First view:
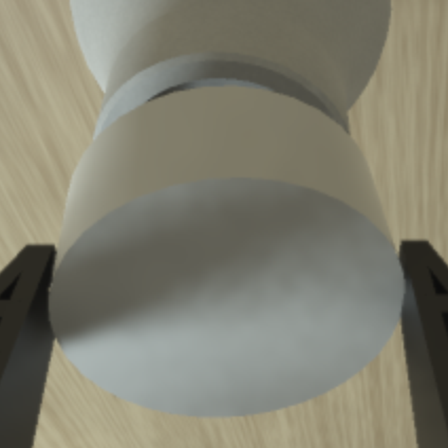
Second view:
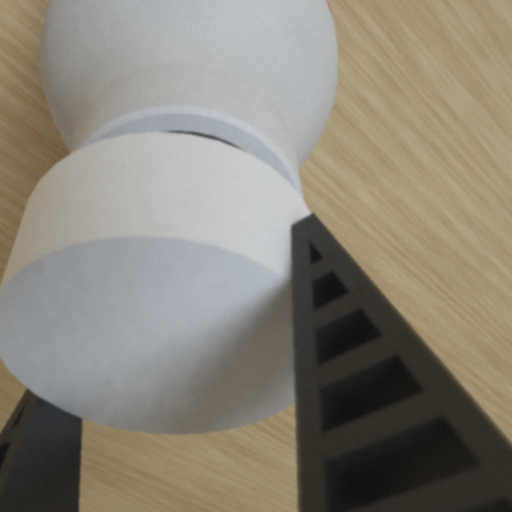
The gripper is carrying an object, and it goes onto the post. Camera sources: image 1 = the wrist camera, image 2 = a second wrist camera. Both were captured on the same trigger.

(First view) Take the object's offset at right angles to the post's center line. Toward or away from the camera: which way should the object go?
Toward the camera

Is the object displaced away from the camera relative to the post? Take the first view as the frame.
Yes

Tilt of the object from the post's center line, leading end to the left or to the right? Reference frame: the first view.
Left

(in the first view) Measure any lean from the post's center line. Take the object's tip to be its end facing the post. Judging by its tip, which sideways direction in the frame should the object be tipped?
Right

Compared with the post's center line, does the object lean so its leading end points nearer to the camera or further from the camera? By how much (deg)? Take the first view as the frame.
3 degrees further

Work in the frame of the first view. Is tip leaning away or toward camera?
away
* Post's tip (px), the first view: (224, 170)
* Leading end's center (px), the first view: (225, 219)
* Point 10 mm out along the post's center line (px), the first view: (221, 213)
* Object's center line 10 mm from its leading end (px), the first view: (228, 265)
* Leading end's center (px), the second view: (172, 253)
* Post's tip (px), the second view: (182, 219)
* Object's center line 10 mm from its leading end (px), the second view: (167, 301)
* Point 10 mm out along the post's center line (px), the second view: (180, 258)
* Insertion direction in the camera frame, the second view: [-0.02, -0.71, 0.70]
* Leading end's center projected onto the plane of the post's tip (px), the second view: (175, 215)
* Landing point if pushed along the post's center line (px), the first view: (227, 177)

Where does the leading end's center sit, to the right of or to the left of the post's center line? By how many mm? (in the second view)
1.3 mm left
